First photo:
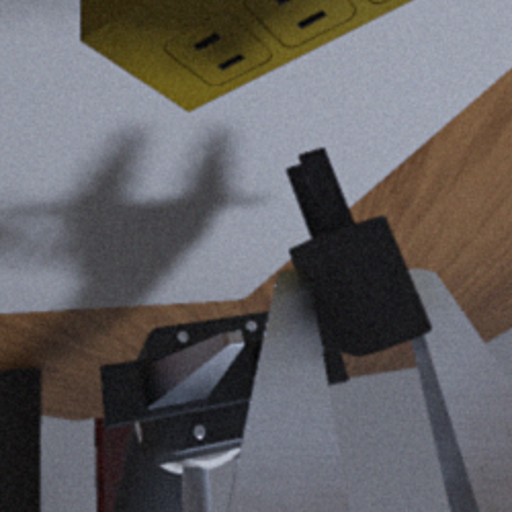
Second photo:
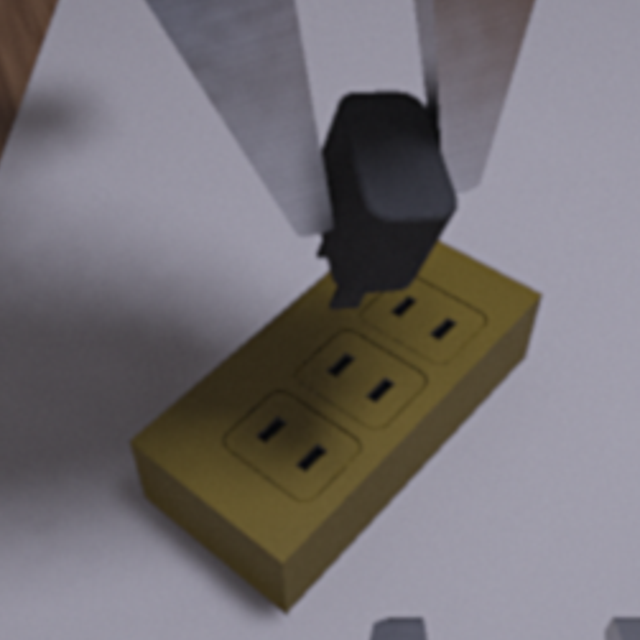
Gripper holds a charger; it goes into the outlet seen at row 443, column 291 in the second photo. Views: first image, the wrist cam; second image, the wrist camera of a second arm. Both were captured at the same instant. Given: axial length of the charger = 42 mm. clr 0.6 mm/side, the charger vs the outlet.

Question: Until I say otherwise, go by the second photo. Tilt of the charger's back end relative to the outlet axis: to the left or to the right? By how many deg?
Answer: 13.7 deg right

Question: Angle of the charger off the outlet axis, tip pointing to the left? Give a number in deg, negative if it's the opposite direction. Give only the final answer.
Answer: 13.7

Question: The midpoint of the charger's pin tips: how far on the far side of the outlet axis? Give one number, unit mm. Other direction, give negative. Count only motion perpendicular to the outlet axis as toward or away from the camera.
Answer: 13

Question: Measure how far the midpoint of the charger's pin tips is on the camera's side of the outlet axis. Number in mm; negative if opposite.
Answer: -13

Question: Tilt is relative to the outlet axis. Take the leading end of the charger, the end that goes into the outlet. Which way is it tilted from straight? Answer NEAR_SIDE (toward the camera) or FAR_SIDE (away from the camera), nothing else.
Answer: FAR_SIDE

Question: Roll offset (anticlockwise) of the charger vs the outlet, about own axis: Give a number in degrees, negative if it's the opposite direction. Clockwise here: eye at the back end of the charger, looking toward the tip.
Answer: -36.0

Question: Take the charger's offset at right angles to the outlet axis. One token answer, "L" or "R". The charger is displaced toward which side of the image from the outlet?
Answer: R

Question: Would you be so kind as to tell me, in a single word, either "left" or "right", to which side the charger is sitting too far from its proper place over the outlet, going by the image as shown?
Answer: right
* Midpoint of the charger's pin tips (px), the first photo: [303, 158]
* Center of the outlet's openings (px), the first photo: [219, 52]
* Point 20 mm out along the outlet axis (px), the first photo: [230, 109]
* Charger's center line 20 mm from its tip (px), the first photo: [335, 240]
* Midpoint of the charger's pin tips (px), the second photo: [336, 281]
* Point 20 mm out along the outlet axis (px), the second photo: [289, 392]
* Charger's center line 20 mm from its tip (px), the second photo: [362, 225]
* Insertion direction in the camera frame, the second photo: [0.06, 0.64, 0.77]
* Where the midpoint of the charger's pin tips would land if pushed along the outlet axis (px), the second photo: [334, 400]
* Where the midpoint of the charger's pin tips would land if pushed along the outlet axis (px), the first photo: [268, 24]

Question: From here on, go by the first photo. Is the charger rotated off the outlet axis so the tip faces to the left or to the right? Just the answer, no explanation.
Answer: Left

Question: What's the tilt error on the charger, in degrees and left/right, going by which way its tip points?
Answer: 7.3° left
